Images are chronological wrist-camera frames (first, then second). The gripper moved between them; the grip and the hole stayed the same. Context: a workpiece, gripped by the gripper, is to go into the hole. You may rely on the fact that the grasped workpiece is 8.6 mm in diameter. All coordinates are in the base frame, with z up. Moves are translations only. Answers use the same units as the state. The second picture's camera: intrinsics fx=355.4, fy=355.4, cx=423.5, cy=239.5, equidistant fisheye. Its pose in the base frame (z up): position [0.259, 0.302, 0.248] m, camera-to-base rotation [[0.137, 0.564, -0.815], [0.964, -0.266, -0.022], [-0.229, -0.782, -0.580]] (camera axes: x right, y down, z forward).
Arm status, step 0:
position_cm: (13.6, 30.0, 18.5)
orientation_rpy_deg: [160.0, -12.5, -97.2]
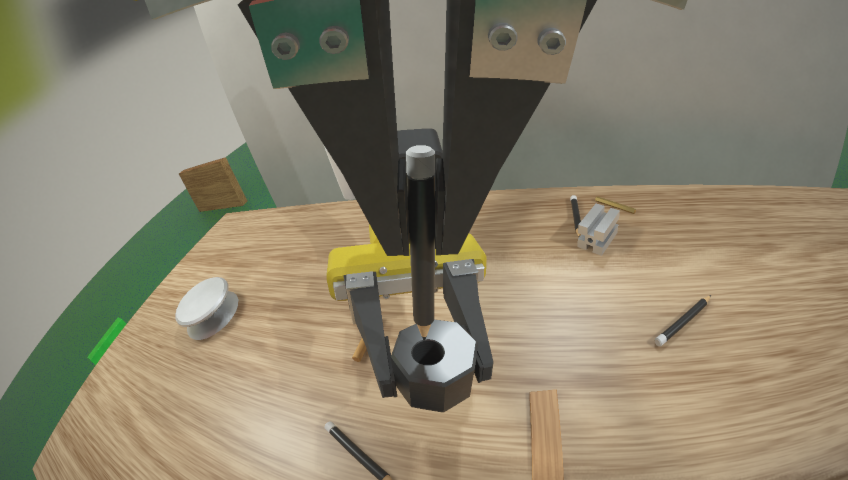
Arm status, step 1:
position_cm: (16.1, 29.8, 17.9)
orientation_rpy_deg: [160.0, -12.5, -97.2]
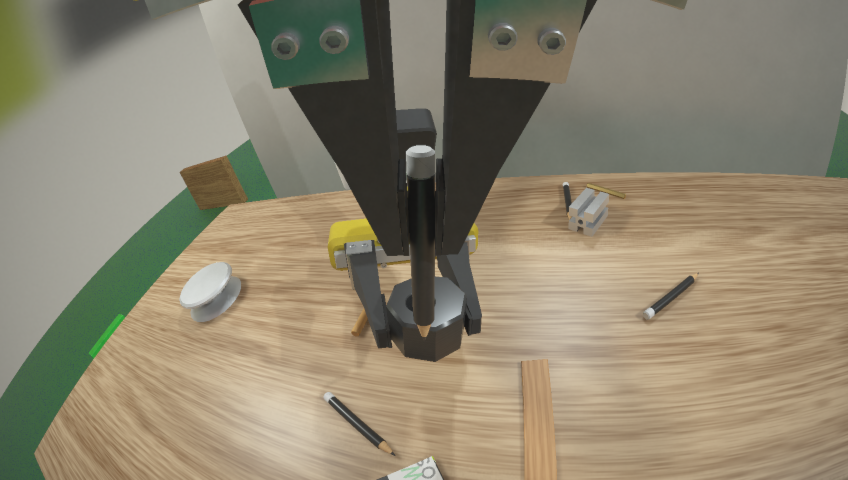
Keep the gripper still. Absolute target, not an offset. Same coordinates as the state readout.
(16.1, 29.8, 17.9)
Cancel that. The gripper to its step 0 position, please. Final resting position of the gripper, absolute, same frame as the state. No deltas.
(13.6, 30.0, 18.5)
